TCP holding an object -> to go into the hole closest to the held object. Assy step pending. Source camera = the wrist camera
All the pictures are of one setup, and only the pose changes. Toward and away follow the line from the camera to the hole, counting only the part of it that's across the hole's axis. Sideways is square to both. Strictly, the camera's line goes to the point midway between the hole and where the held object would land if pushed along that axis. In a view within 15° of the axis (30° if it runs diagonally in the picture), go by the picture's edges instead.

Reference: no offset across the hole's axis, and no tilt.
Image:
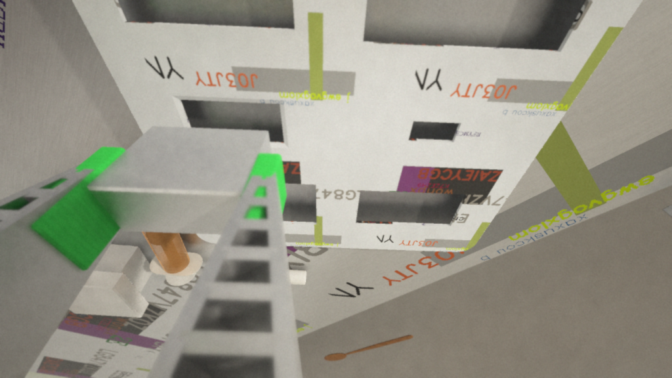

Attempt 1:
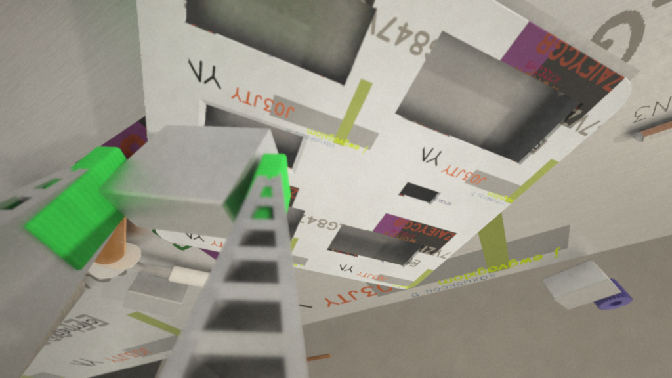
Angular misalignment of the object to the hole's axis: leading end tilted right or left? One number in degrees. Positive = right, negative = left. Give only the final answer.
6
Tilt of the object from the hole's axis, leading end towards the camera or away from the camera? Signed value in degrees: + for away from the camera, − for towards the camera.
-13
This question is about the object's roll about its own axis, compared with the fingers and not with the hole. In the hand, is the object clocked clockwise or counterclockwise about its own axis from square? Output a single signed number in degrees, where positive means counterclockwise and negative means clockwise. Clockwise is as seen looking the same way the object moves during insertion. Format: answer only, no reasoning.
7
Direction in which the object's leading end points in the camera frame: [0.19, -0.73, 0.66]

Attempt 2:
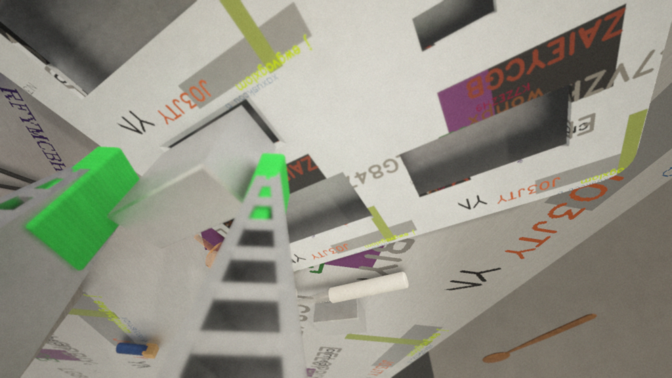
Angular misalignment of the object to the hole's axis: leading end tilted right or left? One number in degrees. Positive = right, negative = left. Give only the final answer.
0
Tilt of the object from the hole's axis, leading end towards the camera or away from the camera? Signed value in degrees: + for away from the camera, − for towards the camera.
0
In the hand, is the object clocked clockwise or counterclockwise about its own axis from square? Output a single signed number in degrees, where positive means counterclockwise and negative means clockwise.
31
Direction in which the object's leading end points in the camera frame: [0.02, -0.67, 0.74]

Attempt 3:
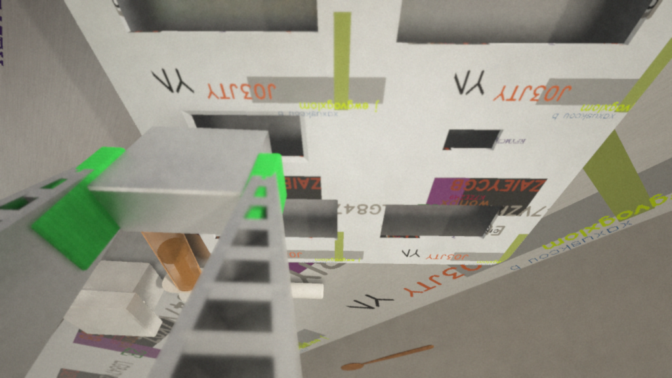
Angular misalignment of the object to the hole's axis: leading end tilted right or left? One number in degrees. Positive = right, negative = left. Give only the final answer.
0
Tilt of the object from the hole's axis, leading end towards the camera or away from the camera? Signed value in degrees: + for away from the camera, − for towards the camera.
0
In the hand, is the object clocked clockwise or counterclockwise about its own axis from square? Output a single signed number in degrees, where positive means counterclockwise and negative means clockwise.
0
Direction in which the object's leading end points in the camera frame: [0.02, -0.68, 0.74]
